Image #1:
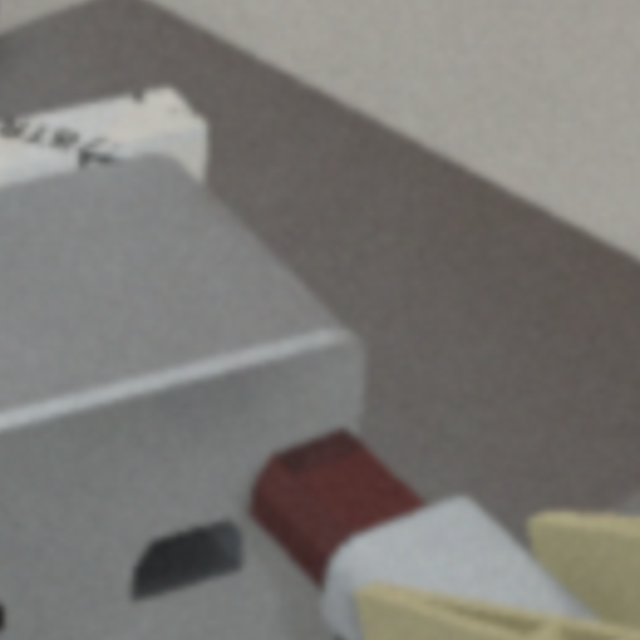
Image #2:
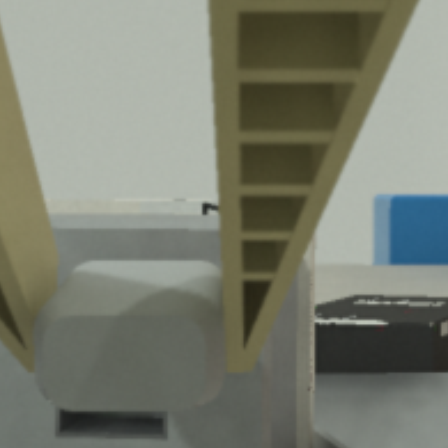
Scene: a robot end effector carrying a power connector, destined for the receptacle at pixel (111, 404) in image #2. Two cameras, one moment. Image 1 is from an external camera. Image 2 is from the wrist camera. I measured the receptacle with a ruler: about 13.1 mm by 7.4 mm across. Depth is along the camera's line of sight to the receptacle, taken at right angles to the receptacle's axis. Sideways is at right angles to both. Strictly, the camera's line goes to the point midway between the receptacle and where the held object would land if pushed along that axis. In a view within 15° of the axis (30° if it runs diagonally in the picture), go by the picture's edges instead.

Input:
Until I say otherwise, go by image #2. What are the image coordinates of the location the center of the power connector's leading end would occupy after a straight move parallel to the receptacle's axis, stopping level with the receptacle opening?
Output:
(167, 284)
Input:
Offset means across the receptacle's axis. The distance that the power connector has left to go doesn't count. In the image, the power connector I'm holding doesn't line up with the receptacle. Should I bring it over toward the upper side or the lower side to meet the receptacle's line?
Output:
lower
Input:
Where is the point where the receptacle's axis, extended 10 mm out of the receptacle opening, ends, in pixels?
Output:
(95, 415)
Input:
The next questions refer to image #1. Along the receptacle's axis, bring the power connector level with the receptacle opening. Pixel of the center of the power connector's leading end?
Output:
(259, 418)
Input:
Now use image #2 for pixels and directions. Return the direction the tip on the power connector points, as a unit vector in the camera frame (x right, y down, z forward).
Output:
[-0.01, -0.15, 0.99]
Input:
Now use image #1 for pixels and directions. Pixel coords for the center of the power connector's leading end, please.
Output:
(303, 466)
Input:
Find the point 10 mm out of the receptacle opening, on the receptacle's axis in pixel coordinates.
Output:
(236, 615)
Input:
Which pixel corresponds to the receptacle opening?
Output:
(188, 558)
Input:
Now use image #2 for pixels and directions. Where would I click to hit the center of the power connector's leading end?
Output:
(155, 289)
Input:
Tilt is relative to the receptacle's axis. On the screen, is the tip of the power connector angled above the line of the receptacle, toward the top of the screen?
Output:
Yes
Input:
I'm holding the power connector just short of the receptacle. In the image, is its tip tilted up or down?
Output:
Up
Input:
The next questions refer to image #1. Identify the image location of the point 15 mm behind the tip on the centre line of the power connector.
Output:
(395, 557)
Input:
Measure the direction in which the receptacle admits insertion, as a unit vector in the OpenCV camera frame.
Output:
[-0.47, -0.43, 0.77]
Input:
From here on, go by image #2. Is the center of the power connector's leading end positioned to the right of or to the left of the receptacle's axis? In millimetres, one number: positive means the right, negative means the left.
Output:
+7
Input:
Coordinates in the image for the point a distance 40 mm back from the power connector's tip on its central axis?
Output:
(131, 346)
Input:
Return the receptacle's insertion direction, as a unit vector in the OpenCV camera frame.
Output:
[0.10, -0.07, 0.99]
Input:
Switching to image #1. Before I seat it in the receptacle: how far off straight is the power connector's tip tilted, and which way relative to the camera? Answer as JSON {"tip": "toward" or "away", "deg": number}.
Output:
{"tip": "toward", "deg": 7}
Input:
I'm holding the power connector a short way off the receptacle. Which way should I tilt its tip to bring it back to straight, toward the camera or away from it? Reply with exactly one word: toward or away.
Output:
away
